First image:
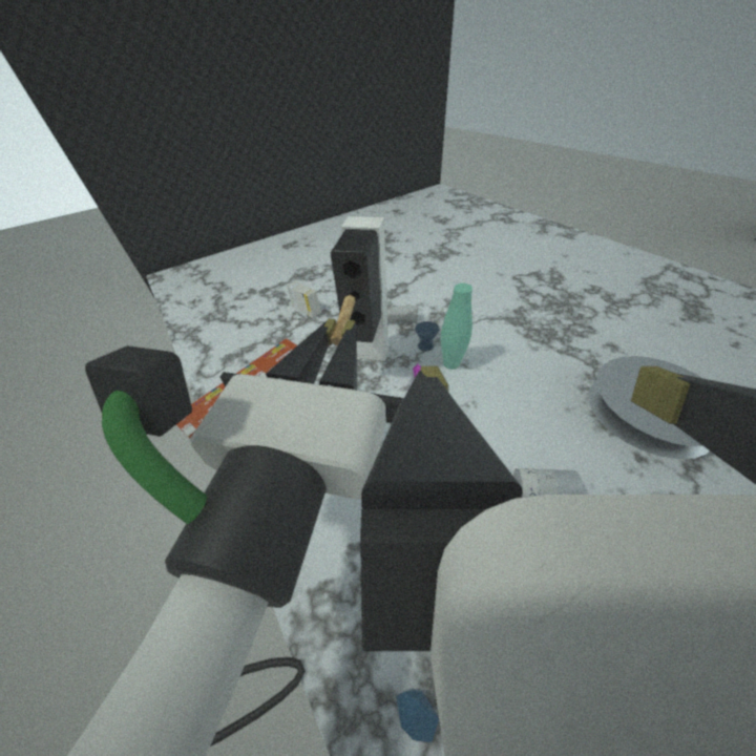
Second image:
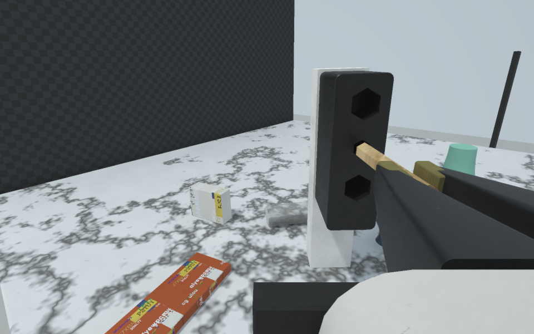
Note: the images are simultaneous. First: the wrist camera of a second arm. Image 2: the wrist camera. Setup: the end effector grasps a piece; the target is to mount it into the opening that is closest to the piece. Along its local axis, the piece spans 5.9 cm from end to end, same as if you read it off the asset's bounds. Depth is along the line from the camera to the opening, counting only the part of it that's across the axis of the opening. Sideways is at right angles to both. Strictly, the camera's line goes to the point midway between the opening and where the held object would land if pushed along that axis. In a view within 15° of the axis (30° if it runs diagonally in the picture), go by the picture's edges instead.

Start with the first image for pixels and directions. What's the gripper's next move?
Tilt the piece's rear end 4° left, pivoting on its tip. Shift the piece 2.7 mm right and 0.5 mm farther from the camera. Then push it straight in.
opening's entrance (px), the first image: (354, 295)
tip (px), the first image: (350, 299)
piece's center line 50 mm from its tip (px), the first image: (338, 334)
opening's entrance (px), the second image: (361, 148)
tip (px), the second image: (363, 150)
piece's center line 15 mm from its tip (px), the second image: (375, 158)
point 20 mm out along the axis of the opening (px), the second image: (373, 158)
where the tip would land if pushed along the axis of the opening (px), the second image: (358, 146)
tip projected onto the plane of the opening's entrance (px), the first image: (352, 294)
